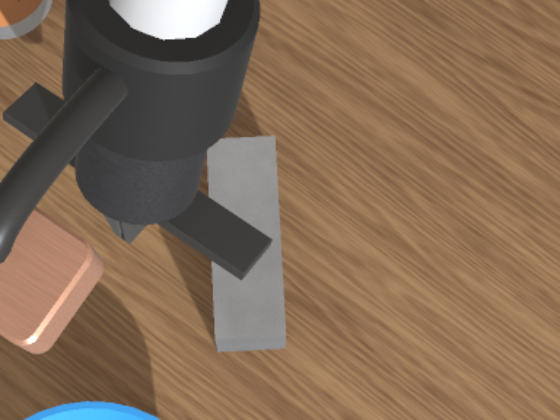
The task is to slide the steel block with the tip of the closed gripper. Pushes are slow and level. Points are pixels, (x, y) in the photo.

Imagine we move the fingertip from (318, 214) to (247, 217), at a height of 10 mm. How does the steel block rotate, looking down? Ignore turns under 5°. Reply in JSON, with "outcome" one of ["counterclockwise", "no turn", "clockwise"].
{"outcome": "counterclockwise"}
